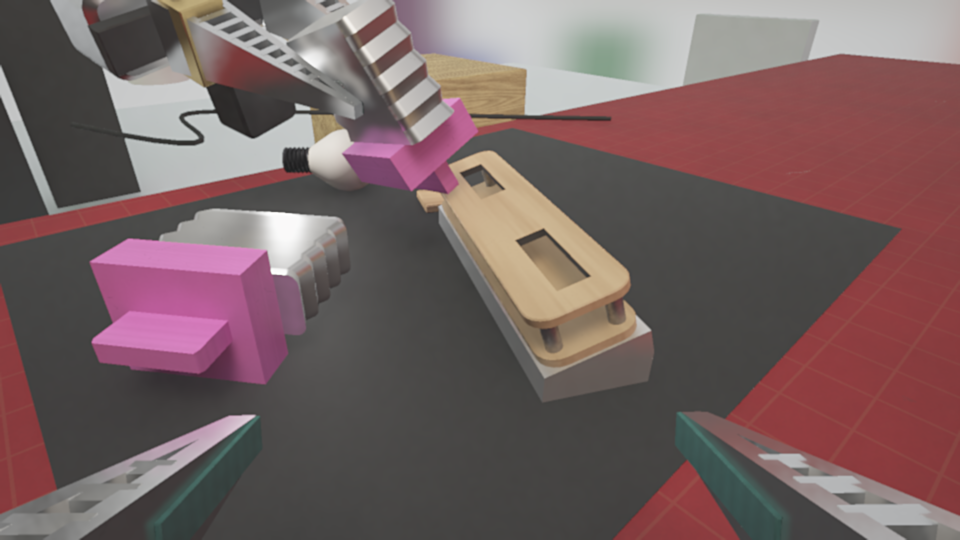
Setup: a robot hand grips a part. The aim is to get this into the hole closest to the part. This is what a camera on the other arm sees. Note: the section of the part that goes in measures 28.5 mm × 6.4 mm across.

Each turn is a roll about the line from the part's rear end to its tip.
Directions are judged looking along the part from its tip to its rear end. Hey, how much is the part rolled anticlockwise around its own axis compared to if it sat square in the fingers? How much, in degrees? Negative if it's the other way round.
11

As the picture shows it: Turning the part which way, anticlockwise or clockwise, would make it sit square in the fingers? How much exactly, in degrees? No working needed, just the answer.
11° anticlockwise

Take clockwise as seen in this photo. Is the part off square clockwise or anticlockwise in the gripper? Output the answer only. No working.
Clockwise

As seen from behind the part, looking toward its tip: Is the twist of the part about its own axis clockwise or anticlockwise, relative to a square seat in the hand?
Clockwise
